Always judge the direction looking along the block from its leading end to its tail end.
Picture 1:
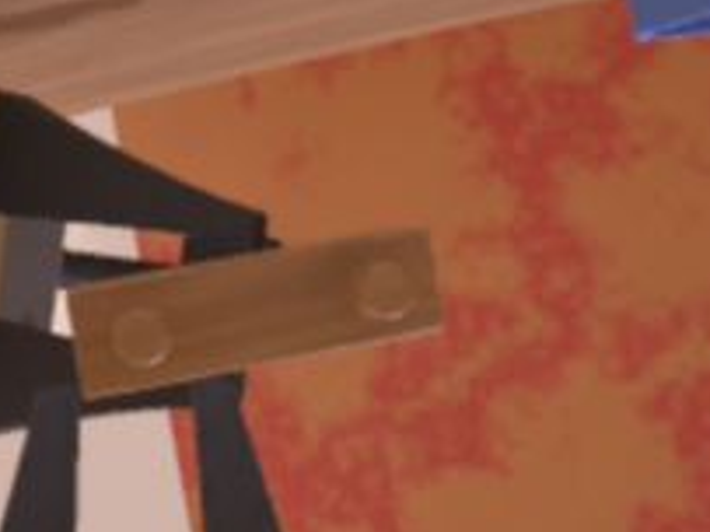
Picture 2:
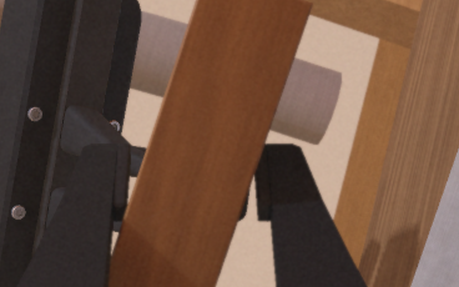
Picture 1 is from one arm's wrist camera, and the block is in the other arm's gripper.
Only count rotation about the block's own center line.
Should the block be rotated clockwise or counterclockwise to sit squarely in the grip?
clockwise
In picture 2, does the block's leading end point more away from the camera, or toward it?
away
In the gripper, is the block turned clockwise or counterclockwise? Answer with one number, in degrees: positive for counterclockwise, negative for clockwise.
18.6
